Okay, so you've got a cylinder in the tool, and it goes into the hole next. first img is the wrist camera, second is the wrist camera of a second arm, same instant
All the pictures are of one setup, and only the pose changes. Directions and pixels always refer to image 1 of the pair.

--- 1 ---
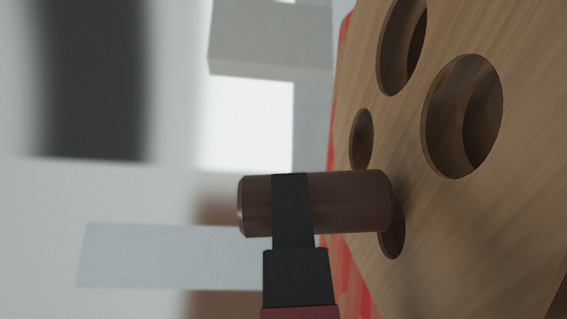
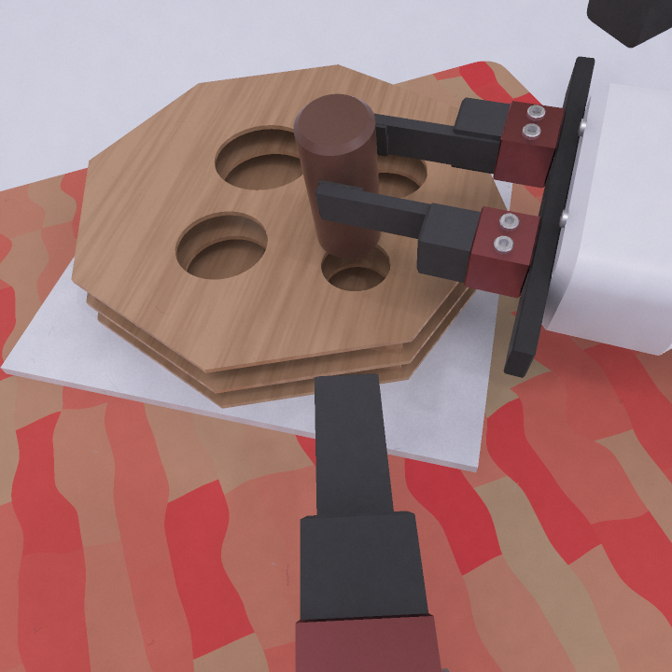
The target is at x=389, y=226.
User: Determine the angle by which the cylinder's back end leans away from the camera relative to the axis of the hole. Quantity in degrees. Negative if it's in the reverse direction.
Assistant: 8

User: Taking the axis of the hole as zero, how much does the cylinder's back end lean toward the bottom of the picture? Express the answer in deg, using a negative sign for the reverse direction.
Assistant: 5

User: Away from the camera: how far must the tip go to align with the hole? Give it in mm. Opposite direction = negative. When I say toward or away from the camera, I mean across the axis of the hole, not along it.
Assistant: 5.5
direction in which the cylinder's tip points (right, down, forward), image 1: [1.00, -0.05, 0.01]

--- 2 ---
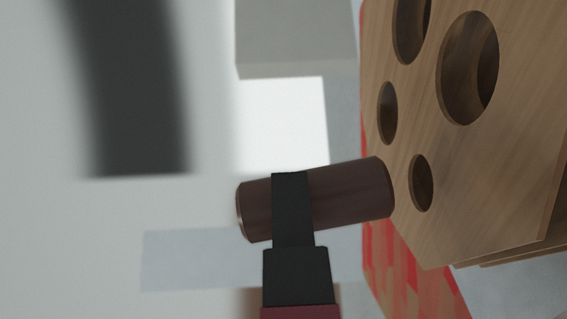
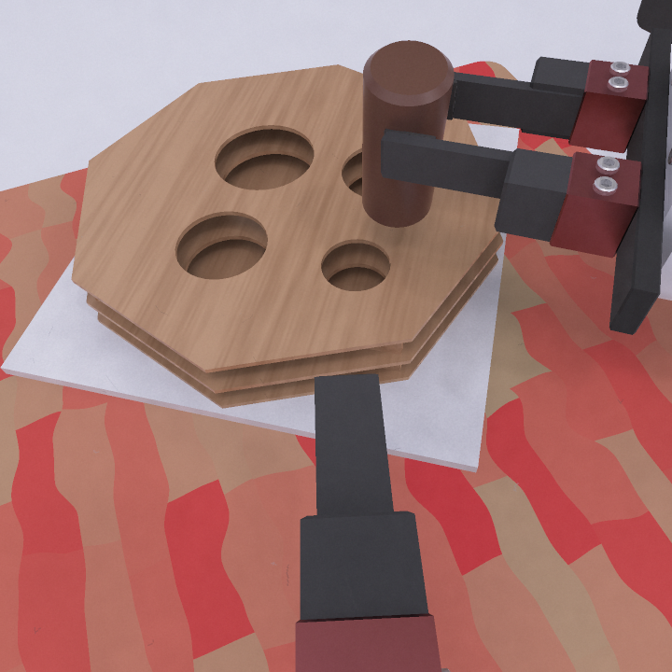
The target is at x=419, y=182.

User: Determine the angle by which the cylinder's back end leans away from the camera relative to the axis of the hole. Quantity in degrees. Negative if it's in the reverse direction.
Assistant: 4

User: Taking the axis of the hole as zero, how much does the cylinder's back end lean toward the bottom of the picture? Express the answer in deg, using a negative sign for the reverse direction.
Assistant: 8

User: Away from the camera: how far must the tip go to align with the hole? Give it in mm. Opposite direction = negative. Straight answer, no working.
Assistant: 18.7
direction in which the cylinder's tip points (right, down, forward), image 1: [0.98, -0.20, -0.05]

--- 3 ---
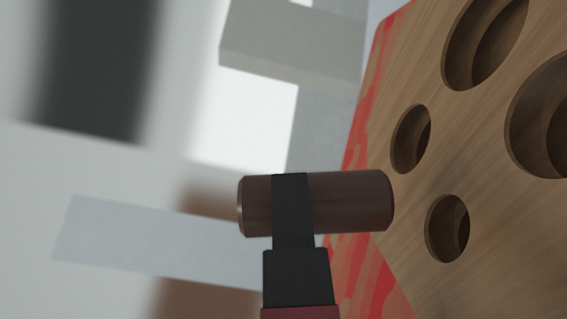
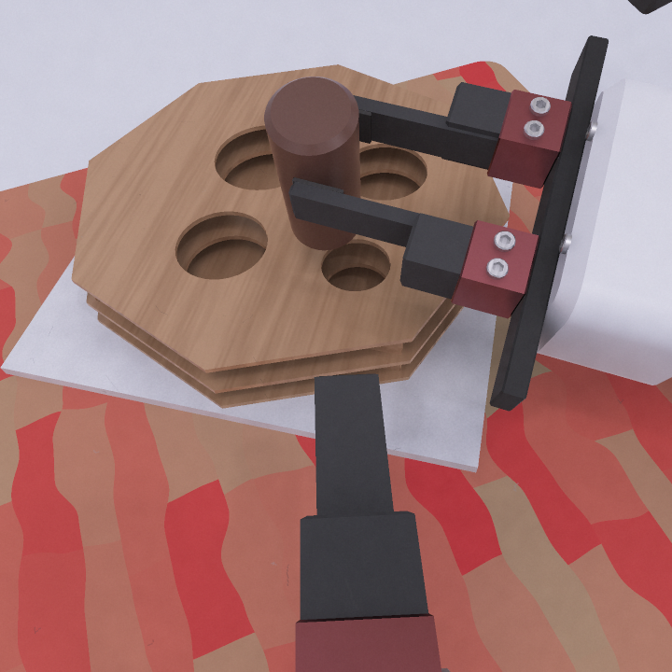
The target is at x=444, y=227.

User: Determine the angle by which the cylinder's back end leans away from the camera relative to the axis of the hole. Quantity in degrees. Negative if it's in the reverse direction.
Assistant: 9

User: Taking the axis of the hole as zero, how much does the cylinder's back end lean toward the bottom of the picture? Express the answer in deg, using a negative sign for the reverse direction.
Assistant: 14

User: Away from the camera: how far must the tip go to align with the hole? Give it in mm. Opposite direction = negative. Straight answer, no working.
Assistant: -7.8
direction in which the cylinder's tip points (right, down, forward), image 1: [1.00, -0.05, 0.01]

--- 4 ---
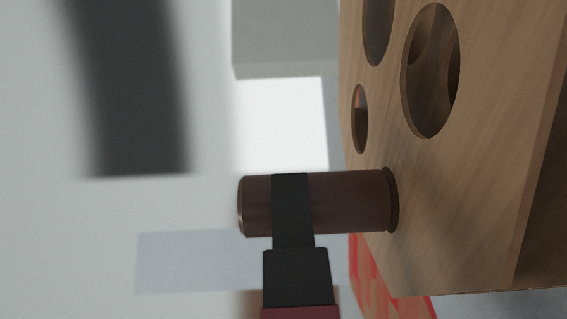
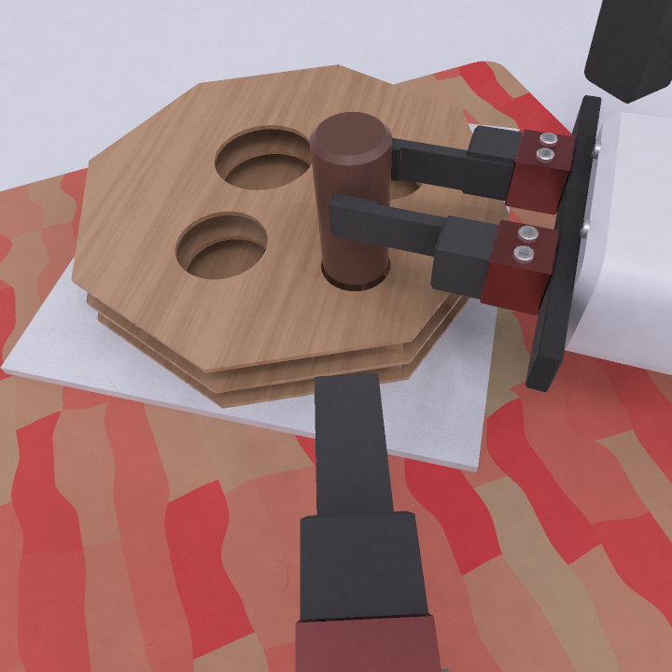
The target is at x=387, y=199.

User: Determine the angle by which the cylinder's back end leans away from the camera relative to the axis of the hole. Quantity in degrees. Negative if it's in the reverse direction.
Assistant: 0

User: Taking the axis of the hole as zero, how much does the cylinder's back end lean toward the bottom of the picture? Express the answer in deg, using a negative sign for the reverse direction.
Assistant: 0

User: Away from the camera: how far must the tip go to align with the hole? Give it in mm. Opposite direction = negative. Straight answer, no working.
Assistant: 0.0
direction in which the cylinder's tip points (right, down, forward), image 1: [1.00, -0.05, 0.01]

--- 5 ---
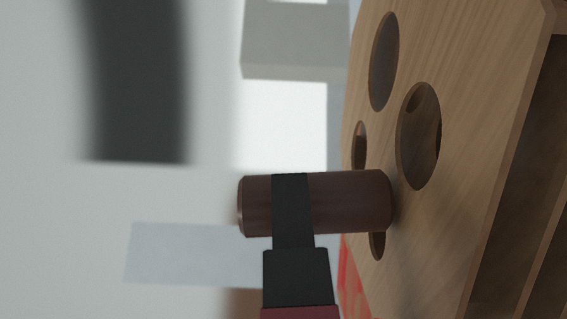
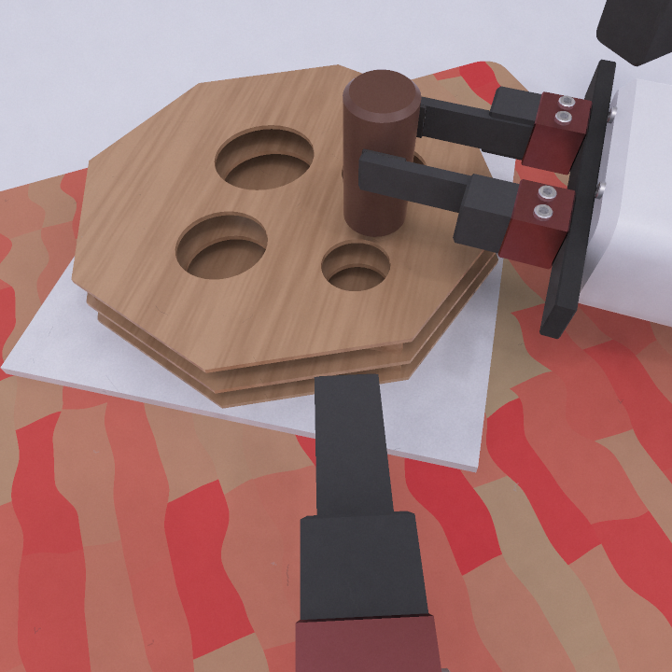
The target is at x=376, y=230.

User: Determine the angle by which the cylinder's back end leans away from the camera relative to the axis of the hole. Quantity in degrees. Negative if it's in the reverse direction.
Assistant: 1

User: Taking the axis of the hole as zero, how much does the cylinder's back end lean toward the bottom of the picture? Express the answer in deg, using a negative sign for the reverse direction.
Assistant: 5

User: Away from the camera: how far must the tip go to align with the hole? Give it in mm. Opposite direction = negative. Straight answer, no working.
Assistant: 20.9
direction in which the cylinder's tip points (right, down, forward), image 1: [1.00, -0.05, 0.01]
